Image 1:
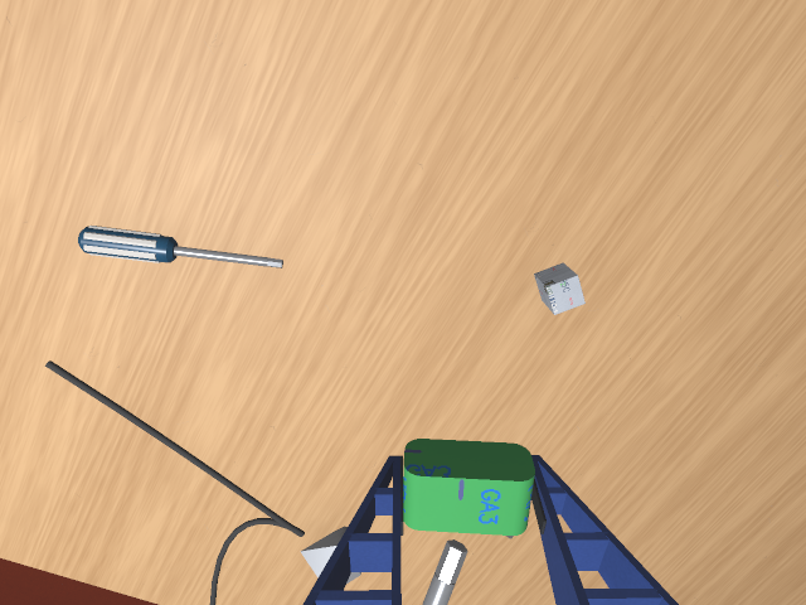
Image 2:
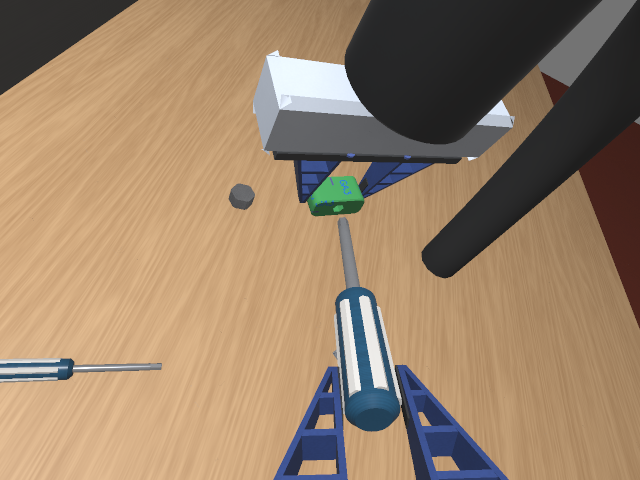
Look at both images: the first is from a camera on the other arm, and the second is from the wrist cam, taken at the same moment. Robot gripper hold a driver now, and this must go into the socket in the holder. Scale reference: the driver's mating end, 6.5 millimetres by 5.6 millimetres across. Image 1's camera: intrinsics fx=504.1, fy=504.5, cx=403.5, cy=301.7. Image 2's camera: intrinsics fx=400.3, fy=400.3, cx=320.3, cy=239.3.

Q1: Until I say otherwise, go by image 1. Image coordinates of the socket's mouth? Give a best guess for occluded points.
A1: (463, 513)
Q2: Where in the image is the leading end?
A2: (457, 544)
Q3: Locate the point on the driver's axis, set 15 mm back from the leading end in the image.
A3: (438, 593)
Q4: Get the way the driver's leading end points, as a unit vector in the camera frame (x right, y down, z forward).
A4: [0.37, -0.93, 0.02]
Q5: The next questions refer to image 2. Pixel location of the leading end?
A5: (342, 221)
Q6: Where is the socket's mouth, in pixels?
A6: (338, 208)
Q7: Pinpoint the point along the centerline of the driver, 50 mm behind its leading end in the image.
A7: (350, 269)
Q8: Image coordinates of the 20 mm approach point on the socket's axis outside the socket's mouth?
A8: (348, 235)
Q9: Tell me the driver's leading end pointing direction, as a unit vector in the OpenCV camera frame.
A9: [-0.03, -0.51, 0.86]
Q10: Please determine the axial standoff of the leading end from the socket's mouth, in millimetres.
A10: 10.6 mm
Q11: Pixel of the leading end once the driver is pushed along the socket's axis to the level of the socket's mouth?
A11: (337, 207)
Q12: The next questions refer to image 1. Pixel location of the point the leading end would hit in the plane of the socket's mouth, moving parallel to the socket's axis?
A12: (460, 516)
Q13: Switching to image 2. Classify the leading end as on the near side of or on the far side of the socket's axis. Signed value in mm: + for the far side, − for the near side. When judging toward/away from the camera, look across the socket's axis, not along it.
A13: -1.6
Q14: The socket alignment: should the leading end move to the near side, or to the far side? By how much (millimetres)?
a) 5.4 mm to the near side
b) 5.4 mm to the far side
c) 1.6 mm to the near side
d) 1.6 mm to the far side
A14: d
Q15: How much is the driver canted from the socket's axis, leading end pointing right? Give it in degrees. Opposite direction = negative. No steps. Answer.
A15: 5.4
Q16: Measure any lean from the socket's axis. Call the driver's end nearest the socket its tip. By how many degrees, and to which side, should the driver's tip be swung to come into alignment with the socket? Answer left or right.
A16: 5.4 degrees, left
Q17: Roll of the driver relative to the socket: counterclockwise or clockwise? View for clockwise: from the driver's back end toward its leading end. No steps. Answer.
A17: counterclockwise
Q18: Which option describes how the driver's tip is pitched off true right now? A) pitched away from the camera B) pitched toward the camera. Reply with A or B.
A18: A
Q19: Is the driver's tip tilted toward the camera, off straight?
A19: No.
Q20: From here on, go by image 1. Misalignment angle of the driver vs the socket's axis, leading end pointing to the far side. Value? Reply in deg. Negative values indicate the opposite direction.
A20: 27.1
